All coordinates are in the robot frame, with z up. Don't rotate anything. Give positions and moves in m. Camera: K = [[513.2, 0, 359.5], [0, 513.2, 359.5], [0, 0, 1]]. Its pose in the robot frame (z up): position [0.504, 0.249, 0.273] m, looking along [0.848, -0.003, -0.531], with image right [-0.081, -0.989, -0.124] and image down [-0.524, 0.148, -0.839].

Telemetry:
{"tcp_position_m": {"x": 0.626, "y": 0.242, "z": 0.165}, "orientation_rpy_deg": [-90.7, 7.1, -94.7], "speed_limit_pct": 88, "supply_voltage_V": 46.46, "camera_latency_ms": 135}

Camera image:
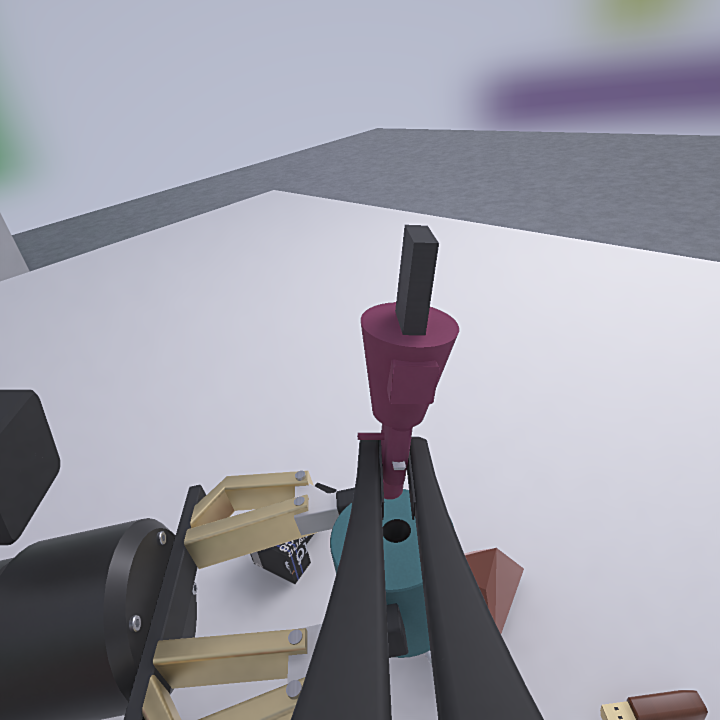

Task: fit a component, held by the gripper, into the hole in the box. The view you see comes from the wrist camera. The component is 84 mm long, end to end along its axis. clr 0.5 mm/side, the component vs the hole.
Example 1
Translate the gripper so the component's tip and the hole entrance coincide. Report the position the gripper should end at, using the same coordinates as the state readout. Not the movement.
{"x": 0.628, "y": 0.241, "z": 0.142}

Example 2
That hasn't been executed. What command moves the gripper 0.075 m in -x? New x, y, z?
{"x": 0.551, "y": 0.242, "z": 0.165}
